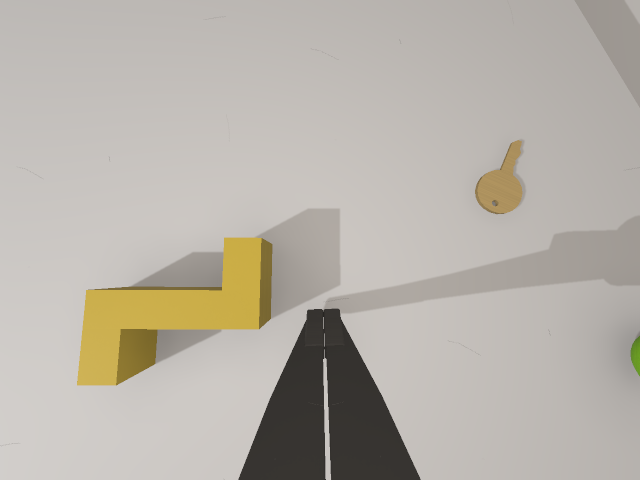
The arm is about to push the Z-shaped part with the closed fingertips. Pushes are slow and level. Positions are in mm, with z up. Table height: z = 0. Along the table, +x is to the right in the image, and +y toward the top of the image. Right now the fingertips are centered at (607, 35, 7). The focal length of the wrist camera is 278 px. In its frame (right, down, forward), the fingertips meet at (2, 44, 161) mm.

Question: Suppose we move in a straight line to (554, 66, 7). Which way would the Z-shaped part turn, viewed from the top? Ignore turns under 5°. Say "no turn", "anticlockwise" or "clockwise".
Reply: anticlockwise

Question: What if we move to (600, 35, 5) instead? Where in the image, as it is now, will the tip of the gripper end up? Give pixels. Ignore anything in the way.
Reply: (312, 314)
